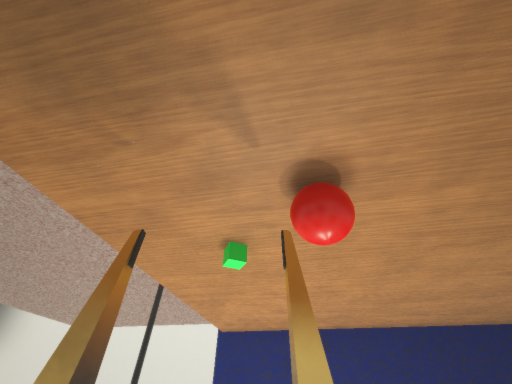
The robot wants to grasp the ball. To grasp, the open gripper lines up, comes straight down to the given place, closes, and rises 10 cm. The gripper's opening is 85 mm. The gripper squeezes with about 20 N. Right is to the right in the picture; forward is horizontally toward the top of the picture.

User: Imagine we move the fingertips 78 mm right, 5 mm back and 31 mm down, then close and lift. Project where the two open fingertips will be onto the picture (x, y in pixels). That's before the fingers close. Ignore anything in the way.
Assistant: (268, 199) and (385, 199)

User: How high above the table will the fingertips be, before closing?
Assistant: 27 mm

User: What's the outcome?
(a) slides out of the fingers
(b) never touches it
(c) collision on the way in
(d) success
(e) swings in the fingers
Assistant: a

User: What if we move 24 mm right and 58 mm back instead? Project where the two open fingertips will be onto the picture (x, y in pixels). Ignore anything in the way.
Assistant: (199, 269) and (304, 270)

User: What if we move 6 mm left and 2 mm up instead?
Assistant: (134, 233) and (271, 233)
